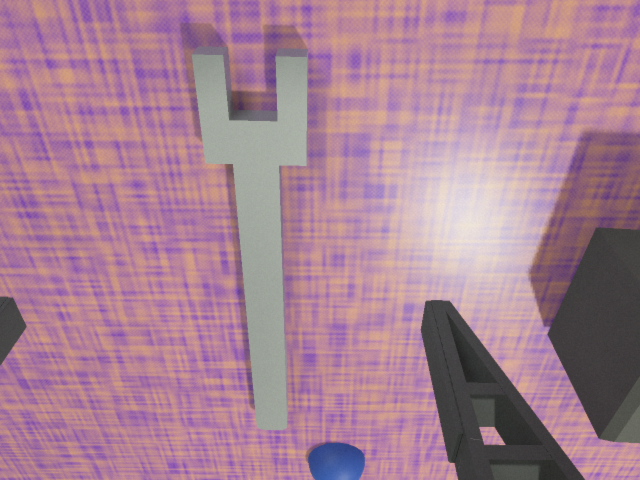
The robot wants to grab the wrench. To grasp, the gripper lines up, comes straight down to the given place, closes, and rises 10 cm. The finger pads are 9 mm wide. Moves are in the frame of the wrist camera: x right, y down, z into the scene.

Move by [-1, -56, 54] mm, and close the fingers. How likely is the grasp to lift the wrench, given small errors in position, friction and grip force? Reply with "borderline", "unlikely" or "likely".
borderline

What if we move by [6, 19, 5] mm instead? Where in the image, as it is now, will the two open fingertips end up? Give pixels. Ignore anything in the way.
[62, 392] and [446, 396]

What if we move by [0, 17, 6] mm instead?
[36, 384] and [417, 387]

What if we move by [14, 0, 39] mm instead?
[149, 292] and [441, 294]

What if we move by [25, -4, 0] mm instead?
[140, 291] and [543, 294]

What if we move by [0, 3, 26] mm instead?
[79, 308] and [402, 311]

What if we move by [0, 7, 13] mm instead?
[54, 334] and [411, 337]

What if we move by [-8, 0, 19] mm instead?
[32, 300] and [372, 303]
